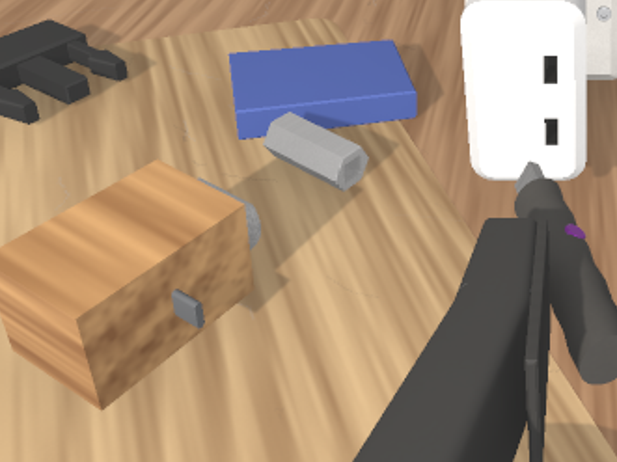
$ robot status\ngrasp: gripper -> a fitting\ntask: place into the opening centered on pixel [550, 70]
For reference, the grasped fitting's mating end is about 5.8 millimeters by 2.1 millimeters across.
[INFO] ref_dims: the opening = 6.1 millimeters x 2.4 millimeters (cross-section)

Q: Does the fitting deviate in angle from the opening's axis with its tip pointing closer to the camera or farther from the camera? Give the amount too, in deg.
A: Farther, 3 deg

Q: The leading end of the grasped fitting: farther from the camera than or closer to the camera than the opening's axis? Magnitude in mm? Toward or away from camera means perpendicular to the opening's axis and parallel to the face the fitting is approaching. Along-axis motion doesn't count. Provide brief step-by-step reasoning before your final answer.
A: Tip at (526, 174), opening at (550, 70)
Gap along the axis ≈ 28.2 mm
Pushed straight in, it lands at (535, 103)
Its miss has a component of 35.1 px farther from the camera
Scale that way ≈ 4.09 px/mm
Offset = 35.1 / 4.09 = 8.6 mm
Answer: Farther, 8.6 mm

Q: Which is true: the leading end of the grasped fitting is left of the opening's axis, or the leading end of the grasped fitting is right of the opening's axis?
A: Left

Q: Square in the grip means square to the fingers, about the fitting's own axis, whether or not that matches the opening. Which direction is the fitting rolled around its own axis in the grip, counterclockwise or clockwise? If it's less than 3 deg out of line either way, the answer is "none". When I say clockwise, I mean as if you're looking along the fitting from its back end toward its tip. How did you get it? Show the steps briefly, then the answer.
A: Across its tip, its midline runs from (518, 186) to (533, 161)
Square in the fingers, that would run from (526, 187) to (525, 161)
So it's rolled about 31° clockwise
Answer: Clockwise

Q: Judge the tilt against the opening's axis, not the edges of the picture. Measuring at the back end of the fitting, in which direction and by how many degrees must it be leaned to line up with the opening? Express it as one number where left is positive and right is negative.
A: +17°

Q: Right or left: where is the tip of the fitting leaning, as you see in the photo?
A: left

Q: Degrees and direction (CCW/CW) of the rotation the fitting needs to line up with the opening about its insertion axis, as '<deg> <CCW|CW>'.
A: 31 CCW

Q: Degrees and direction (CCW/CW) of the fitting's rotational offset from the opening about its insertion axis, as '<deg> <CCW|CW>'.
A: 31 CW
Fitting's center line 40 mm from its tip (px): (589, 318)
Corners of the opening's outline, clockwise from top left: (544, 57), (555, 57), (556, 82), (545, 82)
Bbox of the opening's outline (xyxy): [544, 57, 556, 82]
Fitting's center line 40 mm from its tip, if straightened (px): (506, 329)
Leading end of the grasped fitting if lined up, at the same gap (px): (543, 136)
